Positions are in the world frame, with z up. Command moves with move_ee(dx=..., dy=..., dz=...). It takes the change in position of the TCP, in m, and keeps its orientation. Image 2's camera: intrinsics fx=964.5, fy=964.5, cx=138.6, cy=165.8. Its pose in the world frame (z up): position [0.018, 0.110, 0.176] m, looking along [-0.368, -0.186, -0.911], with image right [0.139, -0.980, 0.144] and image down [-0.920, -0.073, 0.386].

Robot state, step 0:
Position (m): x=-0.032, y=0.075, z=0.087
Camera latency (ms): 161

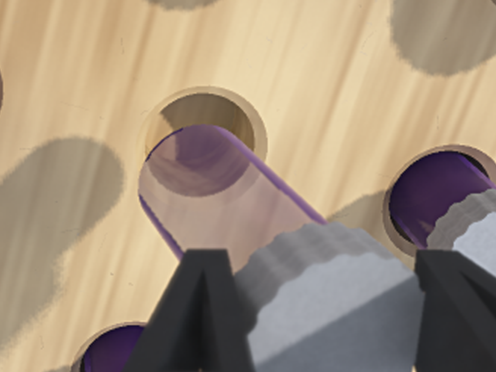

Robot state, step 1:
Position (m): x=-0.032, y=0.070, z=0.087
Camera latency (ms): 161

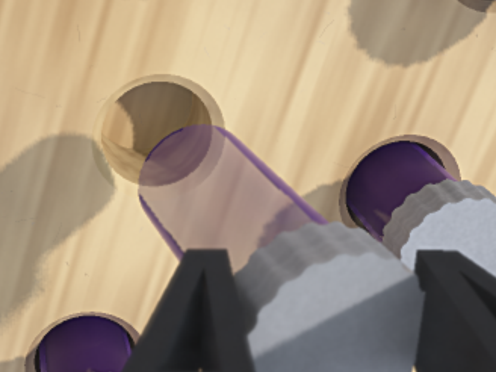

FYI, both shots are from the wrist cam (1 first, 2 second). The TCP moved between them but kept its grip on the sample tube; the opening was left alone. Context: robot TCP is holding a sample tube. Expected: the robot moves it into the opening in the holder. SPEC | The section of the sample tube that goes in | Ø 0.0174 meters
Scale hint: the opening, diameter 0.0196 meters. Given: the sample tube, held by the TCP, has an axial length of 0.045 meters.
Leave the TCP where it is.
move_ee(dx=0.000, dy=0.000, dz=0.000)
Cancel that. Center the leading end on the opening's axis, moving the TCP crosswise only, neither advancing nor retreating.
move_ee(dx=-0.004, dy=0.000, dz=0.000)
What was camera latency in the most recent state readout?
161 ms
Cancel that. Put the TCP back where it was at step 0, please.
move_ee(dx=0.000, dy=0.005, dz=0.000)
